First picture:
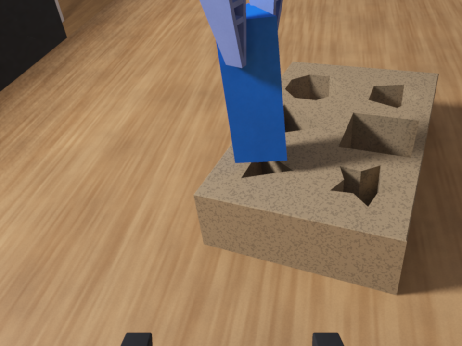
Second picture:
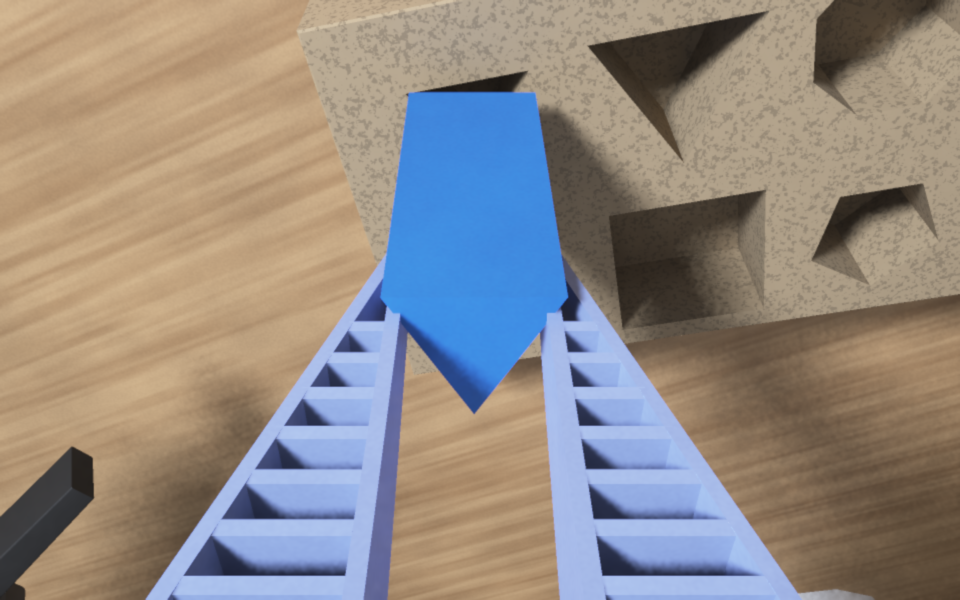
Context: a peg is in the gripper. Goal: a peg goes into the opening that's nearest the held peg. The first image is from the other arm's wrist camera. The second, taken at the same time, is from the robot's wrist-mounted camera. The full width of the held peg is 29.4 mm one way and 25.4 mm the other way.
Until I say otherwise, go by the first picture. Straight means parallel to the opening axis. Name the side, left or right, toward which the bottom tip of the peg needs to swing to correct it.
left
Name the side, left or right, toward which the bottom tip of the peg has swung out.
right
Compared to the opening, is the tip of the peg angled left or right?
Right.
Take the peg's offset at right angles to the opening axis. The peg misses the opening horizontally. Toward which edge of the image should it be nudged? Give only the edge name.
right
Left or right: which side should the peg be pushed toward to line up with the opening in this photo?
right
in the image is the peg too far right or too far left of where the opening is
too far left
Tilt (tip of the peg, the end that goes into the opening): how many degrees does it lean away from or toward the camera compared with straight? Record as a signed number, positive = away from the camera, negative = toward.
-2°
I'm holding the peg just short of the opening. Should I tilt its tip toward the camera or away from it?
Away from the camera.
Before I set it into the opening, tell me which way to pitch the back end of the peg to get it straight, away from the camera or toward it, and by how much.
Toward the camera by 2°
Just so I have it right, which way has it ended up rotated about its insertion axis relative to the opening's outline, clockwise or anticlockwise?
Clockwise
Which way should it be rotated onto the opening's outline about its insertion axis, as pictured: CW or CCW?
CCW
